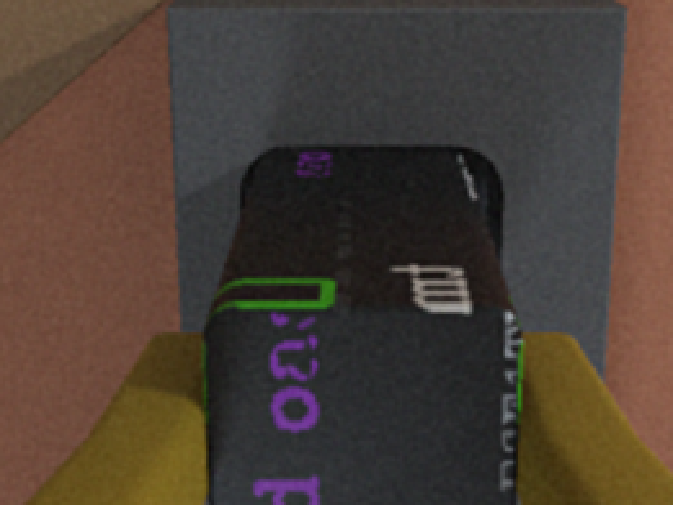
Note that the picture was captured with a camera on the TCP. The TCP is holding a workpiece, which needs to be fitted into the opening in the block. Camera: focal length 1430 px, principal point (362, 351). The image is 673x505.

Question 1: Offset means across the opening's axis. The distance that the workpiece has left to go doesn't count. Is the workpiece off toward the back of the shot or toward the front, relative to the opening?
Toward the front
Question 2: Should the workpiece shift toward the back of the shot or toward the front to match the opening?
Toward the back
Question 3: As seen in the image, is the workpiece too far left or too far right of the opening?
Too far left
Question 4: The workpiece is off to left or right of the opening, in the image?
Left
